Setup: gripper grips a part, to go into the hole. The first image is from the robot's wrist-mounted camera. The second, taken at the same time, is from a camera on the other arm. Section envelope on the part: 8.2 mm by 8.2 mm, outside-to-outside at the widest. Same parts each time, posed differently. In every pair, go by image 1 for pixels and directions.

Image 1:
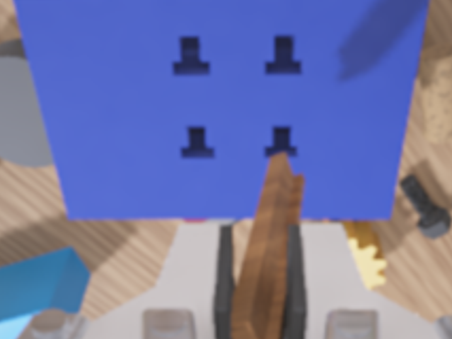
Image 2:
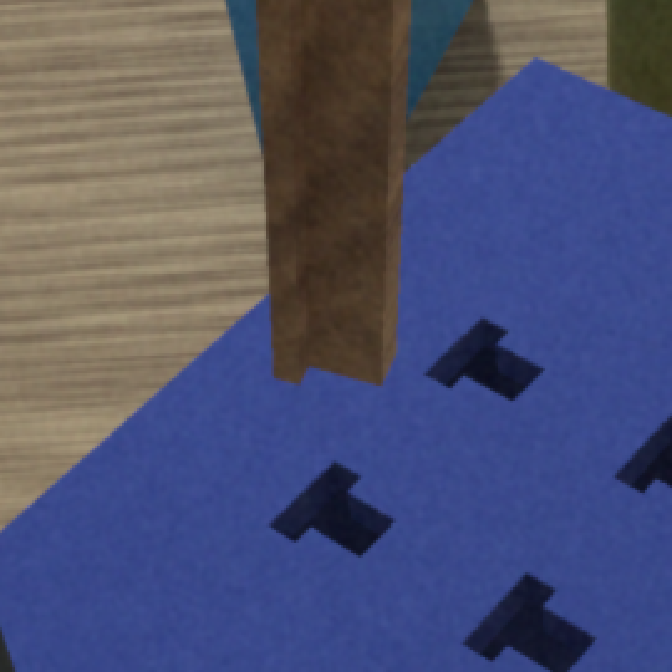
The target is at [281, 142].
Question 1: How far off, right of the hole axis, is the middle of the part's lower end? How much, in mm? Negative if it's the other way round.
0
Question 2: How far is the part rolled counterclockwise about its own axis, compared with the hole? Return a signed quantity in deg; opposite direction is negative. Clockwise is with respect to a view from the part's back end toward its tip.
+22
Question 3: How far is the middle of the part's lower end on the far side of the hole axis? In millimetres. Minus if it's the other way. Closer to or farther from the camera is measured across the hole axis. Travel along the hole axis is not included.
-5
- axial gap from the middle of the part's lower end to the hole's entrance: 23 mm

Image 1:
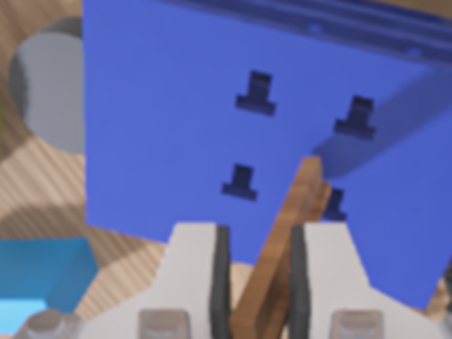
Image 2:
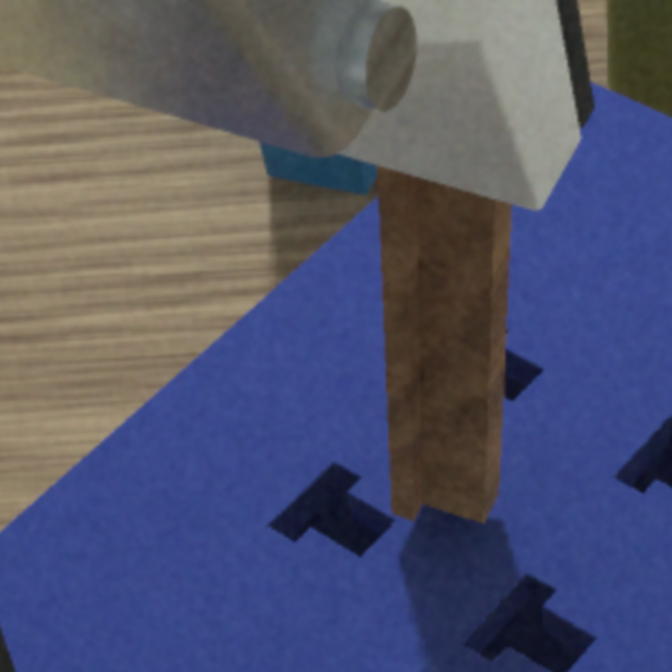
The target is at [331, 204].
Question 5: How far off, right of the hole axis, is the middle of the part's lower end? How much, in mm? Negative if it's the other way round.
-6
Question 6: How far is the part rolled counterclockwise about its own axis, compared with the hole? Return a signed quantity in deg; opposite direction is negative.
+17
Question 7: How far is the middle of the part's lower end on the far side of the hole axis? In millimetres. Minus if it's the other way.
-9
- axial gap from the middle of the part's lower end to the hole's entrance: 2 mm

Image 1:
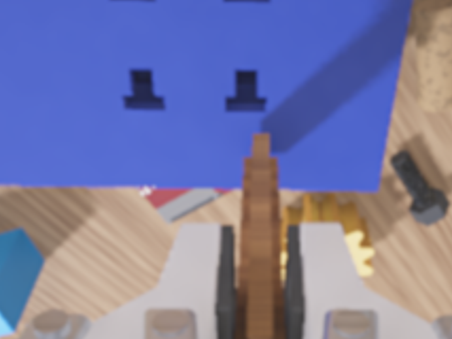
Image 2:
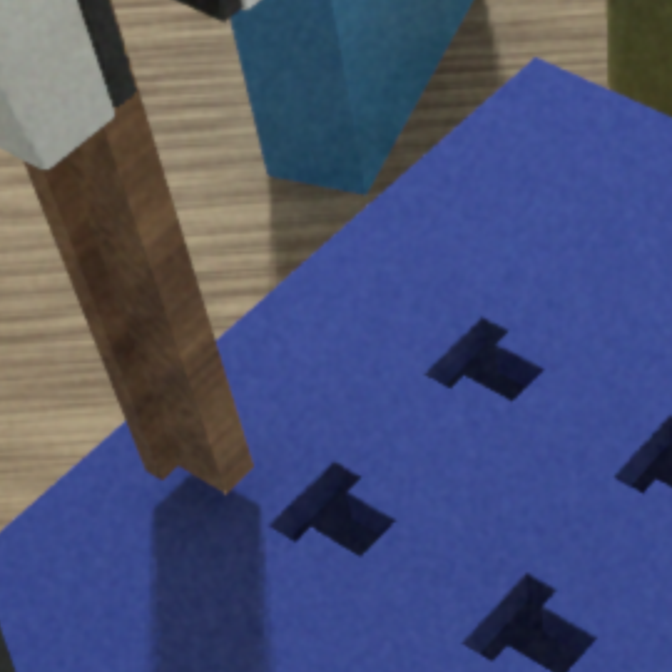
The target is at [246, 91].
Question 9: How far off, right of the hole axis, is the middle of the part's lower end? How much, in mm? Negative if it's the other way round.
+4
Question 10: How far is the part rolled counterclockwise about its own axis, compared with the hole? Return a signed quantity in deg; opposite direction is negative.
+1
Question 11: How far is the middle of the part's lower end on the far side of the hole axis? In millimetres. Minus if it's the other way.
+13
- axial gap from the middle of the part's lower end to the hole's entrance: 2 mm

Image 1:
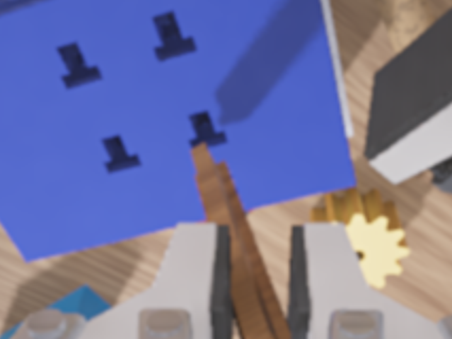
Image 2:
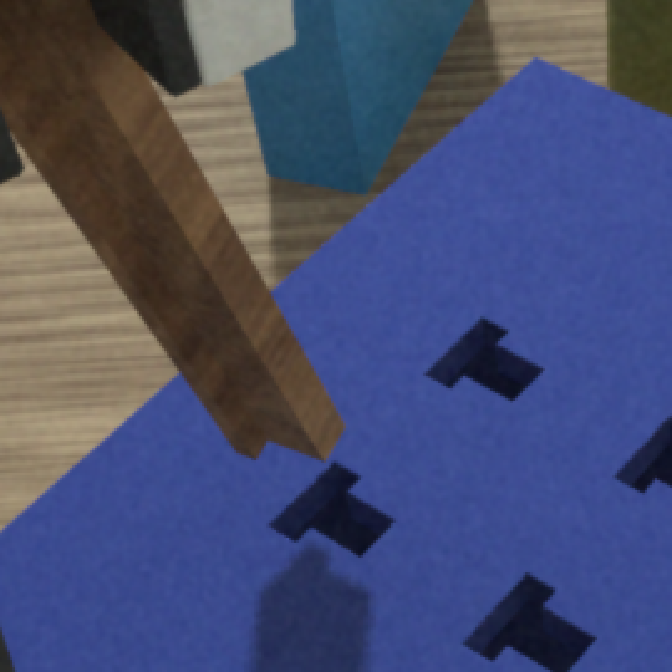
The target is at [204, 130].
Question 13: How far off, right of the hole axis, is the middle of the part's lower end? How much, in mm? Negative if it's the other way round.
+1
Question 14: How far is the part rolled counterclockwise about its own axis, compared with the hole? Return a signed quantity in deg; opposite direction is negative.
+8
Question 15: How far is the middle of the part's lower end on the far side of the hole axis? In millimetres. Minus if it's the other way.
+3
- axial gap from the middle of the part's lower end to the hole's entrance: 10 mm

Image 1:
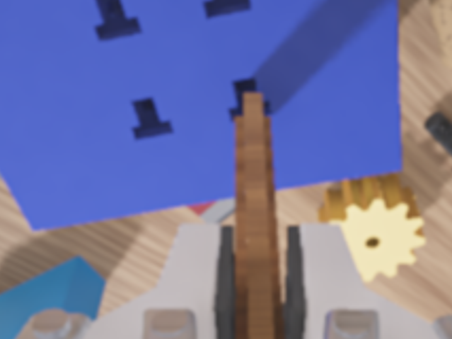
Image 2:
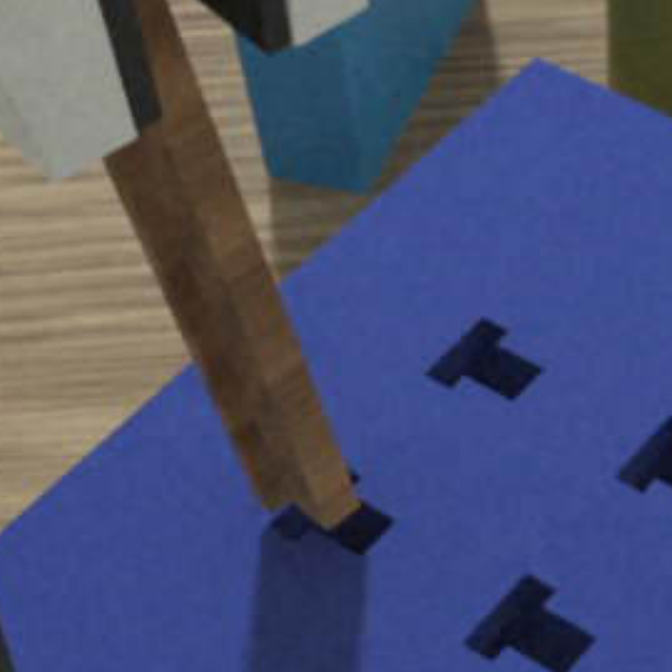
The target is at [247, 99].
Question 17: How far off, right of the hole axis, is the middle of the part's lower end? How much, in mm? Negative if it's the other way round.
+1
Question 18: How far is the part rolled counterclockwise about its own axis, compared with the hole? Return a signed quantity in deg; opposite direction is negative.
-11
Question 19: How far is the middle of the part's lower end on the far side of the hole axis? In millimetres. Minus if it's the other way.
+1
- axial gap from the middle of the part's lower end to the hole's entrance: 2 mm
